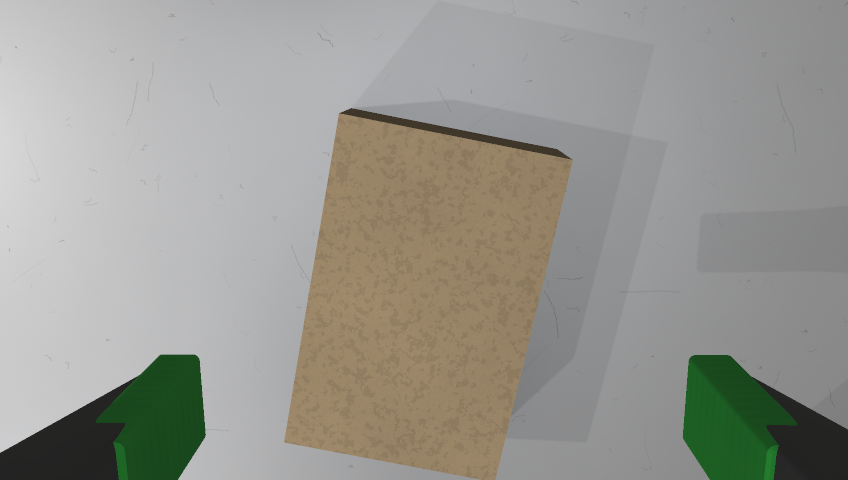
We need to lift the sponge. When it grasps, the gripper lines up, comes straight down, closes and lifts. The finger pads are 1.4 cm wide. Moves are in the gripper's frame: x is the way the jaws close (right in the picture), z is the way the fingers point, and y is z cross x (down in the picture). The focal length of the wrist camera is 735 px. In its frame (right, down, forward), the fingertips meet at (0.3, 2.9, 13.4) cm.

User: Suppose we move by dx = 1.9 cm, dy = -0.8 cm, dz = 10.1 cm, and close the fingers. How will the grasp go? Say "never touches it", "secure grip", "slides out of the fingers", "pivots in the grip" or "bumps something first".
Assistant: bumps something first

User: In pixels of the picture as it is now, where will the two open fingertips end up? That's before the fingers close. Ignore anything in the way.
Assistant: (363, 234) and (644, 233)

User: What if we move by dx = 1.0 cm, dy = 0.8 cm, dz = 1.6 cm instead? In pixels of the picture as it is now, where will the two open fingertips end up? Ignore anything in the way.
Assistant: (280, 398) and (708, 399)

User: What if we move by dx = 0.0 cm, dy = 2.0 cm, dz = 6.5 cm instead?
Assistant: (282, 362) and (603, 362)
